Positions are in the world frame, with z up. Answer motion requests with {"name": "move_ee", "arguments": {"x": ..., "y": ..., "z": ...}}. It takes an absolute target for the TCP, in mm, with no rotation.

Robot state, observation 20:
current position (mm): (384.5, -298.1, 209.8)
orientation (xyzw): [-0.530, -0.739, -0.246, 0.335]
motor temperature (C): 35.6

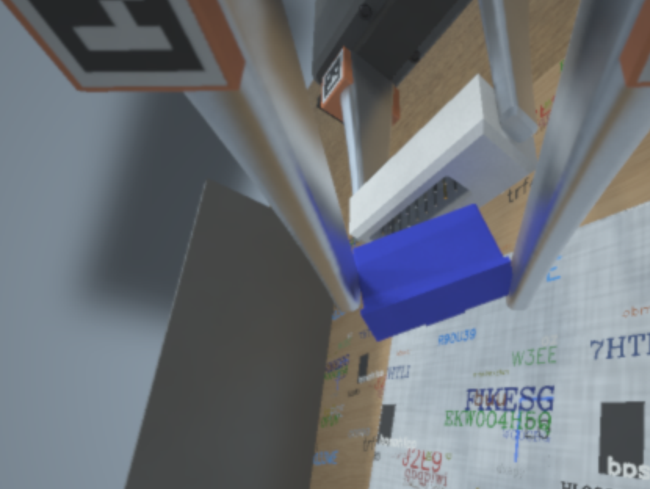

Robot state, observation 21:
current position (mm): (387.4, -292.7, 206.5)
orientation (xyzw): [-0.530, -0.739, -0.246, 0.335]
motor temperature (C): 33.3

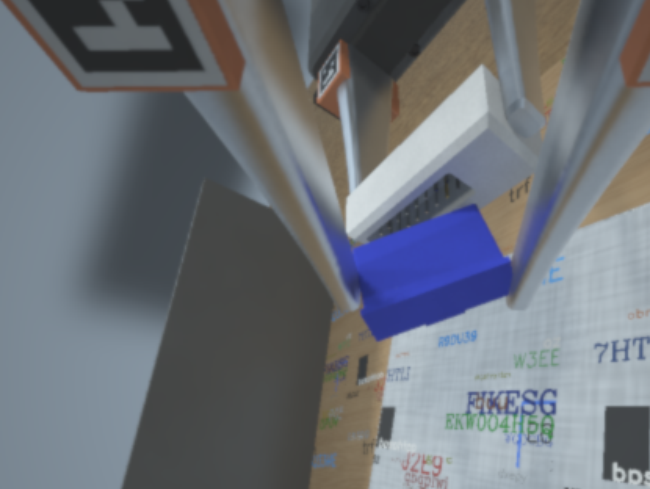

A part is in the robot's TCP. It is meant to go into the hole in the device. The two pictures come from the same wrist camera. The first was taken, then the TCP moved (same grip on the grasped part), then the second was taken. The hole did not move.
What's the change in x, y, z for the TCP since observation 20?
(2.9, 5.4, -3.3)

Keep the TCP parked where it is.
{"name": "move_ee", "arguments": {"x": 387.4, "y": -292.7, "z": 206.5}}
